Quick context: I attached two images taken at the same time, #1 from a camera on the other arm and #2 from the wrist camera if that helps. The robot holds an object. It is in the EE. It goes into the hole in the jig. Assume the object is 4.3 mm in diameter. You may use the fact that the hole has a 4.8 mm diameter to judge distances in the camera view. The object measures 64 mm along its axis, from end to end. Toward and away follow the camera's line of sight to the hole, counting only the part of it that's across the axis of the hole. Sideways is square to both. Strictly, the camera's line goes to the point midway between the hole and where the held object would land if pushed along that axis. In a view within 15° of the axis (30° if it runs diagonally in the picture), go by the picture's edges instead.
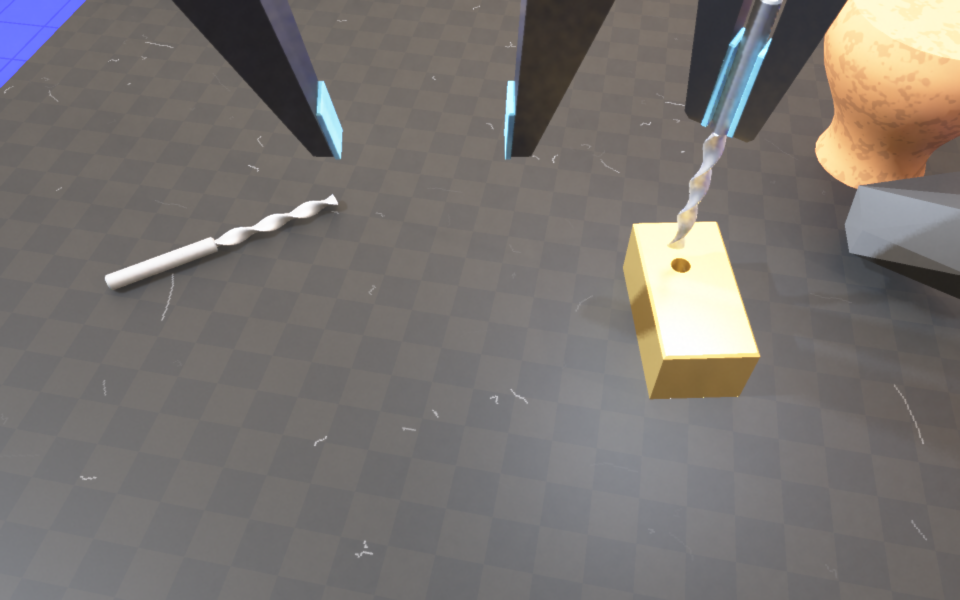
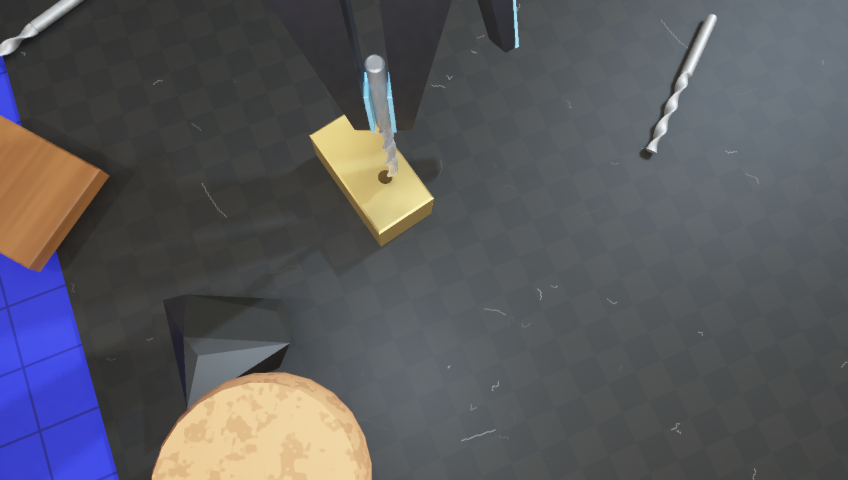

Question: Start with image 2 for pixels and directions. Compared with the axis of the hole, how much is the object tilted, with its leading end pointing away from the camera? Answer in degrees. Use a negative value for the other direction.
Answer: -0.4

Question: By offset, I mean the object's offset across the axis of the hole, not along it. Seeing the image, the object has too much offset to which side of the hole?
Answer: The right

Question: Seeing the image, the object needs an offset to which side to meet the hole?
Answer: The left

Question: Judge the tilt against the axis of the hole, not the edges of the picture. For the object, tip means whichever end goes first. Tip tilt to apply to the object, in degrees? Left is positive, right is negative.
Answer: +2.6°

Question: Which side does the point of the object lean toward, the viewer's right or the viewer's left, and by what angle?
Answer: The viewer's right, 2.6°

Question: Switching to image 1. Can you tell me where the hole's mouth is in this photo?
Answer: (680, 265)

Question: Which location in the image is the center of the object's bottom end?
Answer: (675, 246)

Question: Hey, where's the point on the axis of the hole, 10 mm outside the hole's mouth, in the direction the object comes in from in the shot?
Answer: (690, 236)

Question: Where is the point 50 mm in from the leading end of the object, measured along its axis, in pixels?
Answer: (743, 67)

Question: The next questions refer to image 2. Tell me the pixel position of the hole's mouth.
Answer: (385, 176)

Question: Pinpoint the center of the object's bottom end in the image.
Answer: (392, 172)

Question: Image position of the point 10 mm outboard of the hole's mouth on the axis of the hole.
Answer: (384, 165)

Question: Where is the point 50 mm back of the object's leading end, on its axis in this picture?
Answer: (380, 95)

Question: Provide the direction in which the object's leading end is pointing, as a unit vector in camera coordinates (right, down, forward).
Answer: [0.00, 0.24, 0.97]

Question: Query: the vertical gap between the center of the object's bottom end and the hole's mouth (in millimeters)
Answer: 4.9 mm

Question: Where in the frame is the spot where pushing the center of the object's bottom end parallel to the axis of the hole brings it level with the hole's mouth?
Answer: (393, 178)

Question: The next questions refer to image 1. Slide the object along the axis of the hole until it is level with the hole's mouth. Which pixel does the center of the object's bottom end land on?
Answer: (671, 259)
